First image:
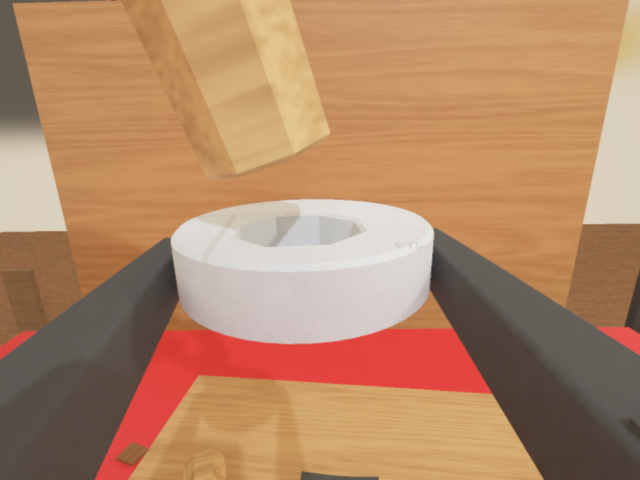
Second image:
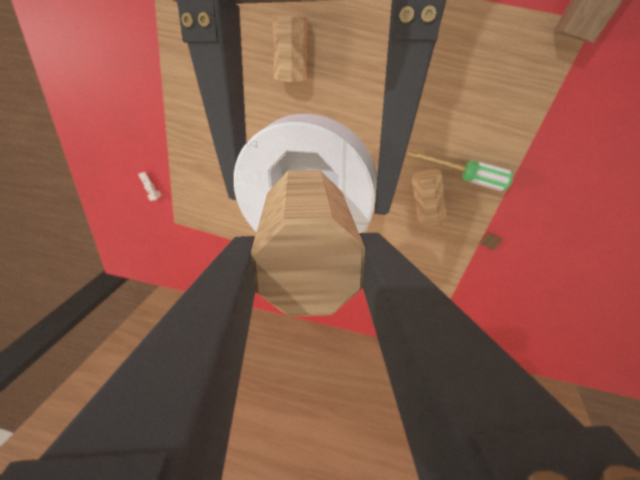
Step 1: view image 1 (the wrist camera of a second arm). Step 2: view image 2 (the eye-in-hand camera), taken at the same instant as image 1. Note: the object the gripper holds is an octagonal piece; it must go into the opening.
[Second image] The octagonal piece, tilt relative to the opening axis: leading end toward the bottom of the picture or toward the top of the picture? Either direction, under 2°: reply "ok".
down
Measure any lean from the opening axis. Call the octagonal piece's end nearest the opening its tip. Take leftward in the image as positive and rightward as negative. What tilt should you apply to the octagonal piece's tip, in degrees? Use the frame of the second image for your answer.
-17°
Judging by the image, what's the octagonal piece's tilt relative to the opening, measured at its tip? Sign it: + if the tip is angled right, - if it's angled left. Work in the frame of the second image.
-17°
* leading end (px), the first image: (270, 154)
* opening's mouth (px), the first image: (297, 226)
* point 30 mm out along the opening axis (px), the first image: (293, 110)
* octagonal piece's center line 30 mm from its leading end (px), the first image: (220, 25)
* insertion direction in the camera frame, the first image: [0.02, 0.96, 0.29]
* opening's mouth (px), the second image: (303, 187)
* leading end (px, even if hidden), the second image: (305, 205)
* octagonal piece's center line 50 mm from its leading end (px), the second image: (308, 258)
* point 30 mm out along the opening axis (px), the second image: (283, 216)
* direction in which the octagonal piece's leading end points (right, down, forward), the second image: [-0.06, -0.41, 0.91]
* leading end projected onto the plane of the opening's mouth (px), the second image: (316, 187)
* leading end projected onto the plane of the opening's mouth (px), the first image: (274, 227)
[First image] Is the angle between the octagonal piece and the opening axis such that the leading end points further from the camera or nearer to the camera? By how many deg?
further, 8°
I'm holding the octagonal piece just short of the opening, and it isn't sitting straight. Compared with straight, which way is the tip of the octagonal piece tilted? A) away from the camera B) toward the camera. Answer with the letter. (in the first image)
A
